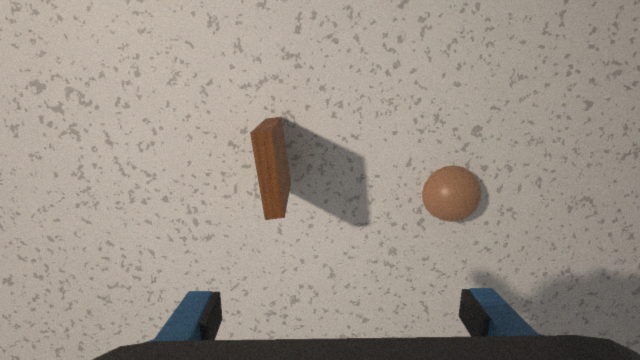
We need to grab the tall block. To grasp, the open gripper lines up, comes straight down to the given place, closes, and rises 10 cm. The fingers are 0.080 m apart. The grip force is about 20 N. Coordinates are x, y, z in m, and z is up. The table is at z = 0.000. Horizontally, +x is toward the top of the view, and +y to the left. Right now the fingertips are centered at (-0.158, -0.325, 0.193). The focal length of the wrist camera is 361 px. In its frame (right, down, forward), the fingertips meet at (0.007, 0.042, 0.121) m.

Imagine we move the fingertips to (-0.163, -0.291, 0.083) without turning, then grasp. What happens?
The fingers miss it, and close on air.
